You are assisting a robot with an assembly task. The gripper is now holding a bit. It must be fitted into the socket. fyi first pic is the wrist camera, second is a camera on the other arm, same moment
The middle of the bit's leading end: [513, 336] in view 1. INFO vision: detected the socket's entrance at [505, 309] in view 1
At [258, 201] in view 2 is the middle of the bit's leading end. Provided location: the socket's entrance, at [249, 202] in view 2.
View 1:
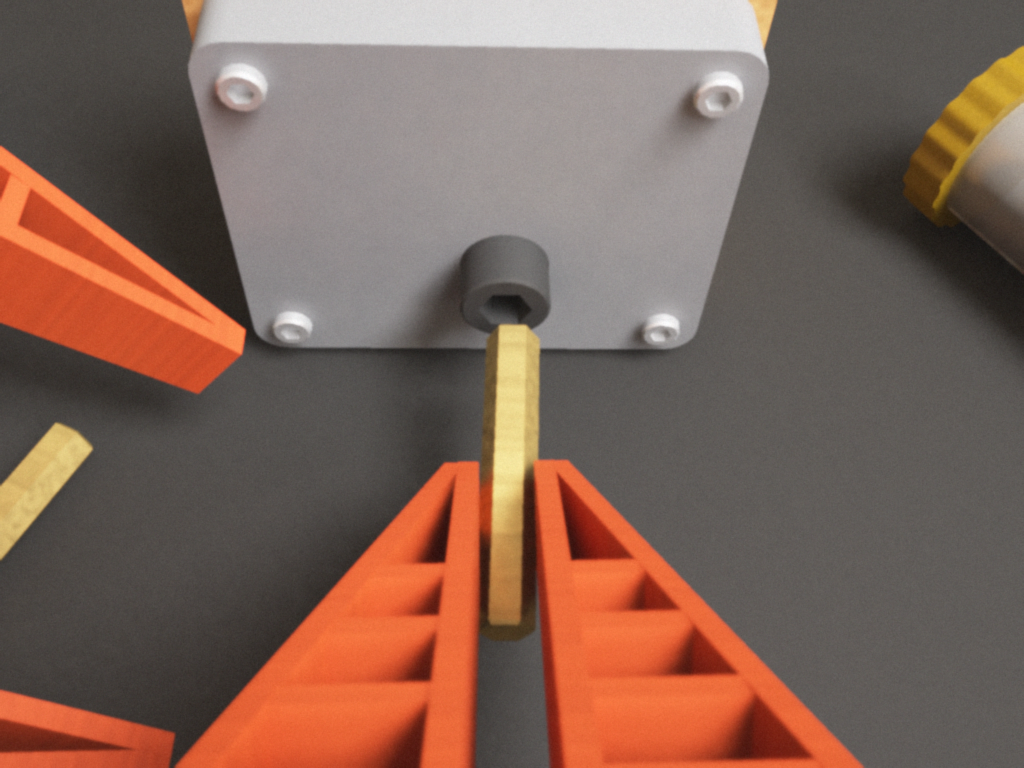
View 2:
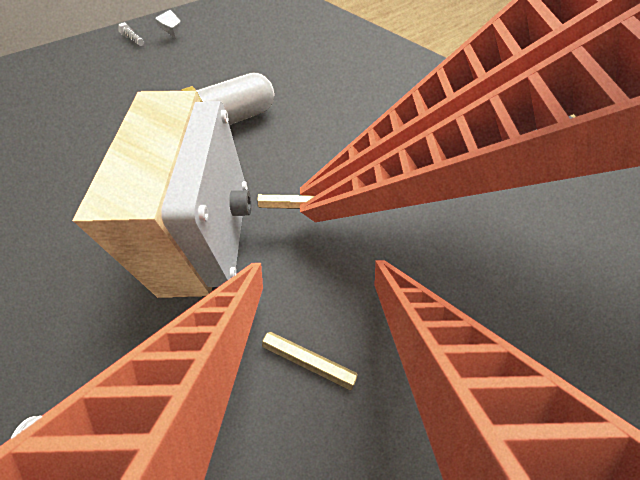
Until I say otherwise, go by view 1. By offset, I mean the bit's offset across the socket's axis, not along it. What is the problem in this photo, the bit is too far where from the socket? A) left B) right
B
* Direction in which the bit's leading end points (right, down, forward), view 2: [-1.00, -0.02, -0.03]
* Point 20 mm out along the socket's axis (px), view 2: [292, 201]
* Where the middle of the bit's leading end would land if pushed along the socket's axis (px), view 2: [249, 201]
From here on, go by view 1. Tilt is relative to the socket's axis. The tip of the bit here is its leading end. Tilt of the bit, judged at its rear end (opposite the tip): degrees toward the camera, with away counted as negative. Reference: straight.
-1.6°
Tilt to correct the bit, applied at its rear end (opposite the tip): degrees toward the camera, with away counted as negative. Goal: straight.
1.6°
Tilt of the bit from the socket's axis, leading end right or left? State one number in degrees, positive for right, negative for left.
+2.6
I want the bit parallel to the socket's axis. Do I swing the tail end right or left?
Right
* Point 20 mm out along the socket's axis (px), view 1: [508, 443]
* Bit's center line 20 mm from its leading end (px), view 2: [301, 202]
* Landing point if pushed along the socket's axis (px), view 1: [512, 310]
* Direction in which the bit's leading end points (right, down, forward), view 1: [0.02, -0.84, 0.55]
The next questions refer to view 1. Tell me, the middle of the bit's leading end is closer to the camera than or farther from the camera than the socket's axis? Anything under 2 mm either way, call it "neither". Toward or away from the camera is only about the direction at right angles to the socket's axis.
neither
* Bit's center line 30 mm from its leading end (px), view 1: [506, 556]
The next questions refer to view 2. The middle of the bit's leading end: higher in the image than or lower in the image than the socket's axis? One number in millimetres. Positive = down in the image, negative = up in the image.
-1
